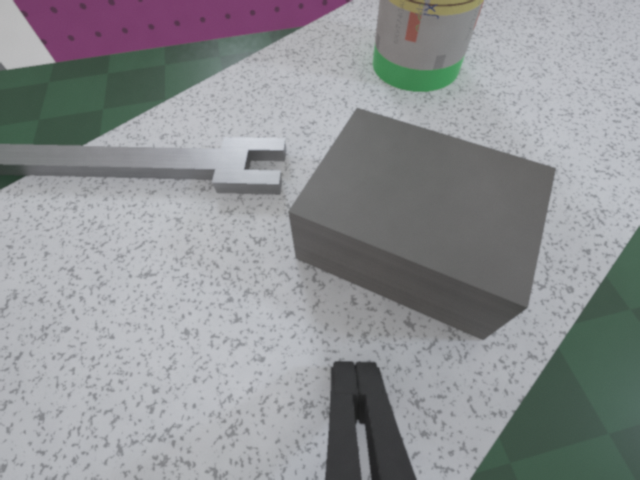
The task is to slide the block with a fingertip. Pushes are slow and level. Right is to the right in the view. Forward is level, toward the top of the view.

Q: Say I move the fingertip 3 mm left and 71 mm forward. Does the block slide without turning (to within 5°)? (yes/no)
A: no

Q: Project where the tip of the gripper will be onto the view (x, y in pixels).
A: [341, 217]

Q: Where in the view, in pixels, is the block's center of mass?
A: [416, 216]
